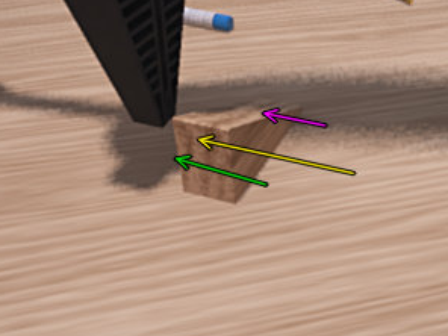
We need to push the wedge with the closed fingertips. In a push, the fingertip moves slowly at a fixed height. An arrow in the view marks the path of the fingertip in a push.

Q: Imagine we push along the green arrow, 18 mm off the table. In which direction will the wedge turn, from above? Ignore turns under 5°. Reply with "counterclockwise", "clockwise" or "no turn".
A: clockwise
